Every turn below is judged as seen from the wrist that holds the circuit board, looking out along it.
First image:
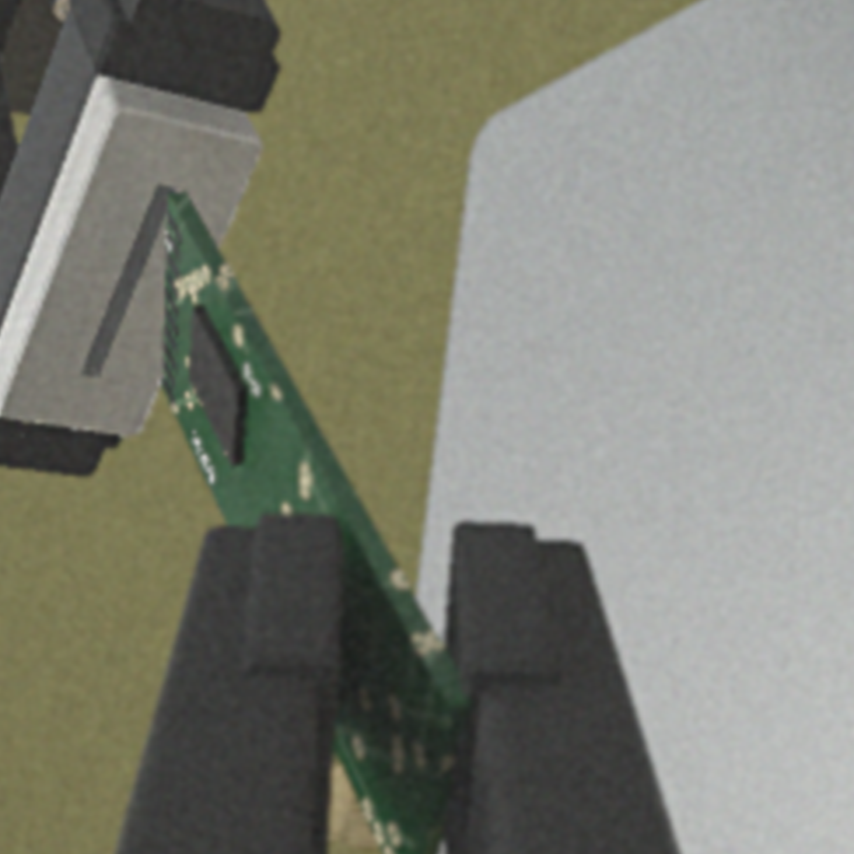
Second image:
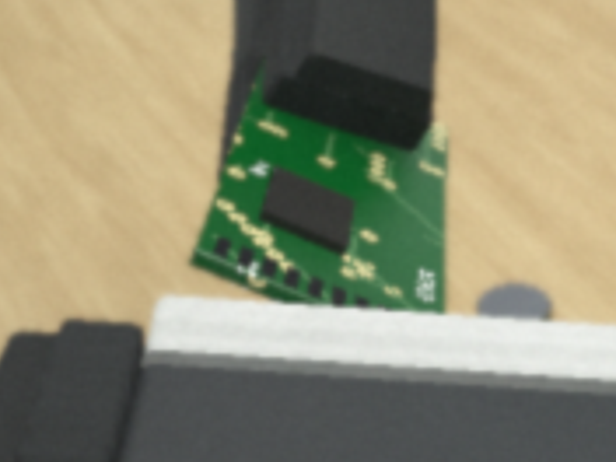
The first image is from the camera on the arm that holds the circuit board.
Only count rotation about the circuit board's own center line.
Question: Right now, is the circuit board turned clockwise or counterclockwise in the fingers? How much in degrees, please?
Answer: Clockwise, 3°
